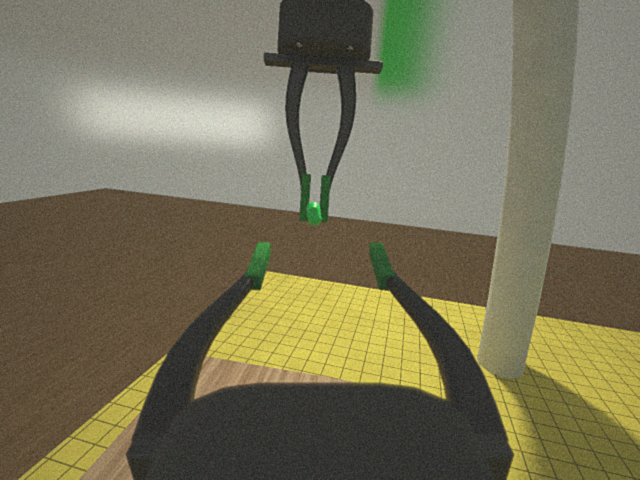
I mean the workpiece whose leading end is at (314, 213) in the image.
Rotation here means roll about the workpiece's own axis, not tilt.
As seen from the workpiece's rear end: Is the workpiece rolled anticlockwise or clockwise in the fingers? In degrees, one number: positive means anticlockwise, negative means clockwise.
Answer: -11
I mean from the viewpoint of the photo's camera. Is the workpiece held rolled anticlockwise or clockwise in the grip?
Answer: anticlockwise
